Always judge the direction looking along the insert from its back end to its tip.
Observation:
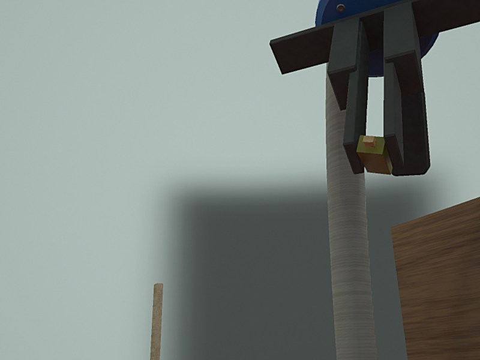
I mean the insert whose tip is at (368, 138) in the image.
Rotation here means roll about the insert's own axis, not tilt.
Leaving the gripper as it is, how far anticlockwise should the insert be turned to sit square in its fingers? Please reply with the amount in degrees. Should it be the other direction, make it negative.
-16
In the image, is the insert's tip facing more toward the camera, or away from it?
toward
